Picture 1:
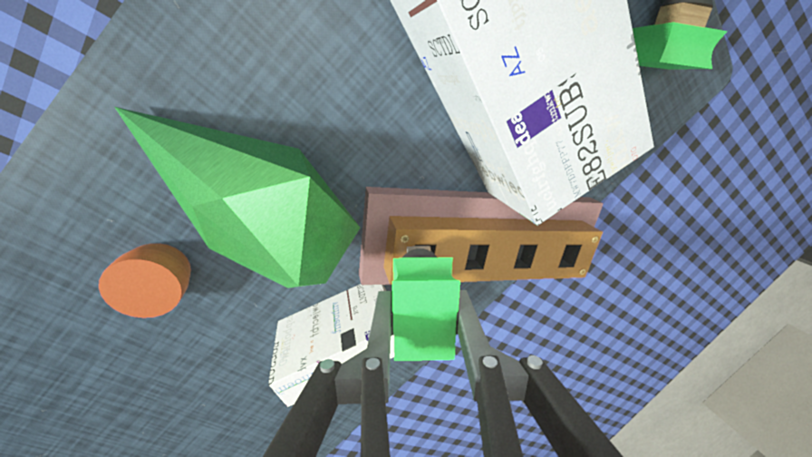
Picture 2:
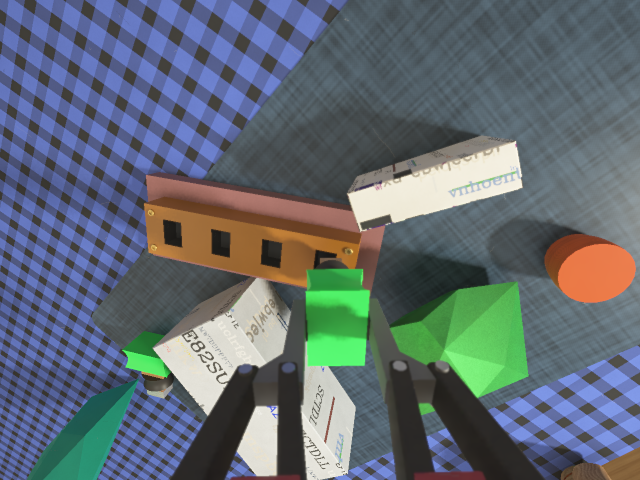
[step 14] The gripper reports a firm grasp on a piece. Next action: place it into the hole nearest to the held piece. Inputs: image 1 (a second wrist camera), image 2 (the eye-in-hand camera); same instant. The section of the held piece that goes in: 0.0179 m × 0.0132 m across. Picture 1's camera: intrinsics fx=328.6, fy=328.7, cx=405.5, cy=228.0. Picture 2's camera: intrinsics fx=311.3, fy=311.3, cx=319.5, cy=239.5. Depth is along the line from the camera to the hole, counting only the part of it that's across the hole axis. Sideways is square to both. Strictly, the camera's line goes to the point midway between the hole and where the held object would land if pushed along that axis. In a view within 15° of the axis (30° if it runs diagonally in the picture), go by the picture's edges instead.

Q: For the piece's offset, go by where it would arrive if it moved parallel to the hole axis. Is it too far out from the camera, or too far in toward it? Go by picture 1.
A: Too far in toward the camera, 3.6 mm.
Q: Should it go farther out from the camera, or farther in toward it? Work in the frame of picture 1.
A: Farther out from the camera, 3.6 mm.
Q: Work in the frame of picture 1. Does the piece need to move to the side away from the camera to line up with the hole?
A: Yes
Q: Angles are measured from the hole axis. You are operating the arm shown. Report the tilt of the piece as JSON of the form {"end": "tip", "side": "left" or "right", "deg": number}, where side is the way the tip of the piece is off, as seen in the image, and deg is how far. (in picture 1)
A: {"end": "tip", "side": "right", "deg": 11}
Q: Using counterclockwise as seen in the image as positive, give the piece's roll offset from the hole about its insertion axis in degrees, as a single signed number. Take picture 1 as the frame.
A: 7
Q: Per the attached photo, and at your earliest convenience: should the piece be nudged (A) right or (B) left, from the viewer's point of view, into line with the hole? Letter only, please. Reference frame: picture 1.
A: A
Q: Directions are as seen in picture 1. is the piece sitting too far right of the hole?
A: no
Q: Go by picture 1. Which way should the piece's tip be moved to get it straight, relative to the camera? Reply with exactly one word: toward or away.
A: toward
